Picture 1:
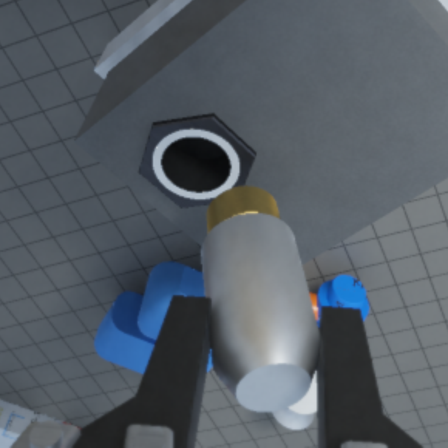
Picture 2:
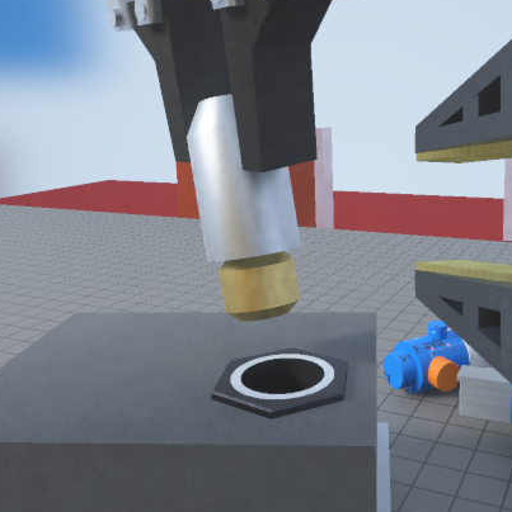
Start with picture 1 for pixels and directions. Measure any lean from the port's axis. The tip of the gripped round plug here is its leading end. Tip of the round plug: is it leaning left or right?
Left.

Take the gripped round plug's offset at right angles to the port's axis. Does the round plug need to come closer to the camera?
Yes.

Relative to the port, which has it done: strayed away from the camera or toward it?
away

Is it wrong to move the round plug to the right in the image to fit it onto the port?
Yes

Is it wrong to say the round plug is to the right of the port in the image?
No

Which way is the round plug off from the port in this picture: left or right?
right
